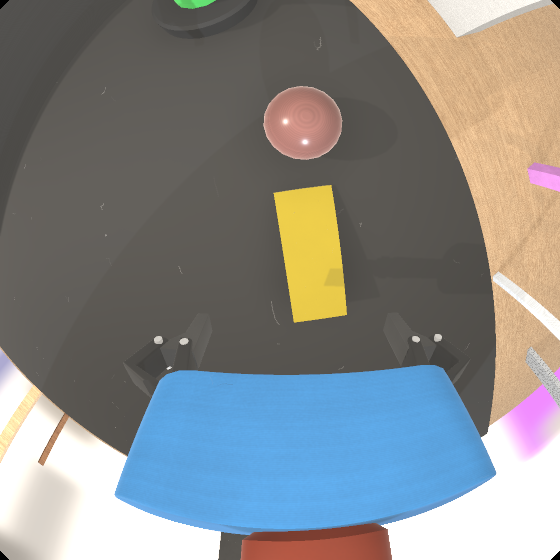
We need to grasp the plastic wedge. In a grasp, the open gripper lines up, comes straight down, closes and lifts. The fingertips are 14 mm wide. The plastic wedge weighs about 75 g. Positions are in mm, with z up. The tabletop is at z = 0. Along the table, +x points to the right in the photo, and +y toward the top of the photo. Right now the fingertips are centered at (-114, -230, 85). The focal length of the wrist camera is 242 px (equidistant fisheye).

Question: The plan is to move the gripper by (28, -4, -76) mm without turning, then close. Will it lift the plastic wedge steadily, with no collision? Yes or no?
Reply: Yes

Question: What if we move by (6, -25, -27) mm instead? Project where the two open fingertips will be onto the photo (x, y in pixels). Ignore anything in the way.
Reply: (232, 328) and (372, 327)

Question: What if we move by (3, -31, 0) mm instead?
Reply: (222, 359) and (377, 357)

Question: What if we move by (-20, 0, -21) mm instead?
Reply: (191, 303) and (348, 304)

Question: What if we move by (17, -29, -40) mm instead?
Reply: (249, 321) and (380, 320)
